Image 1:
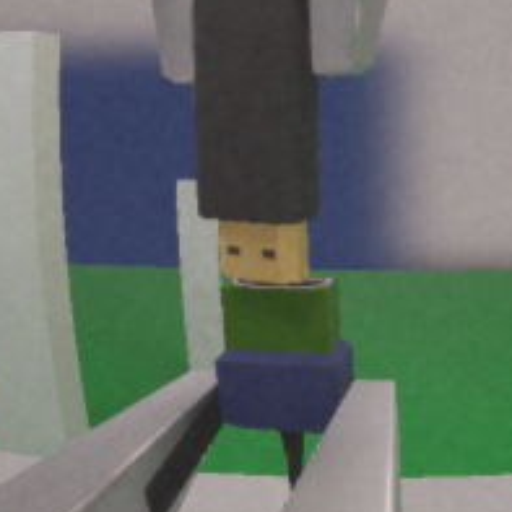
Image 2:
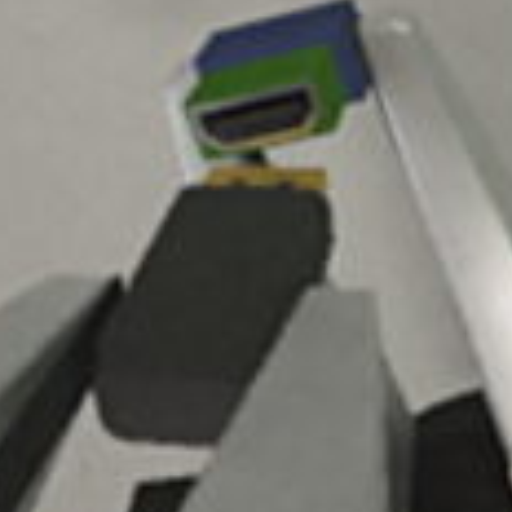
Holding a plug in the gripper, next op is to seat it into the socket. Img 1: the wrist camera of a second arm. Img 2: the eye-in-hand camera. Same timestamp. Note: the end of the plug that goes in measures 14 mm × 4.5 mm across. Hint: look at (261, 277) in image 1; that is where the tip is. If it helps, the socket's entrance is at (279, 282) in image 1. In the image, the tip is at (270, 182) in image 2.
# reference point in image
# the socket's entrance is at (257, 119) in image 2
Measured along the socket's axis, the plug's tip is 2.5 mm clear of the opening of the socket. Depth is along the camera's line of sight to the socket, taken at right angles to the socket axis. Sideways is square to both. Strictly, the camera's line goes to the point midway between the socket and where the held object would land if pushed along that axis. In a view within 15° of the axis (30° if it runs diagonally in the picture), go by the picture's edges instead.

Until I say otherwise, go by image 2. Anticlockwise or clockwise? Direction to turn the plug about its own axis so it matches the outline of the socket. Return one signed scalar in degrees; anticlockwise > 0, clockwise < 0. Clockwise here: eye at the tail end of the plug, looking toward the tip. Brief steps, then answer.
Across its tip, its midline runs from (214, 180) to (328, 183)
Matched to the socket, that would run from (218, 193) to (325, 169)
So it's rolled about 15° clockwise
Answer: 15
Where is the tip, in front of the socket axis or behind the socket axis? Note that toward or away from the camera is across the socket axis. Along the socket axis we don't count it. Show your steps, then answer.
Image 2: tip at (270, 182), socket at (257, 119)
Image 1: tip at (261, 277), socket at (279, 282)
Let g be the gap along the axis, d the offset away from image 2's camera, and s the offset to the right in image 2
s ≈ 4.7 mm
In image 2 it looks 5.9 mm out along the axis: 0.47 g + 0.88 d - 0.03 s = 5.9
In image 1 it looks 0.8 mm out along the axis: 0.97 g - 0.11 d - 0.21 s = 0.8
Solving: g = 2.5 mm, d = 5.5 mm
Answer: Behind
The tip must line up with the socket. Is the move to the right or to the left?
Left
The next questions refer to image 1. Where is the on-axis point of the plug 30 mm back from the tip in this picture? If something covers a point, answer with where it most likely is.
(255, 71)
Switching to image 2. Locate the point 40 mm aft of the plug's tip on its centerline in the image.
(187, 383)
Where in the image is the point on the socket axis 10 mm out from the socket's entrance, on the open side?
(238, 156)
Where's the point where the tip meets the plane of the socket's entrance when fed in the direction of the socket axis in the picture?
(275, 172)
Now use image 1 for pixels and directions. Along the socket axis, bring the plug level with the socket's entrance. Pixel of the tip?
(262, 294)
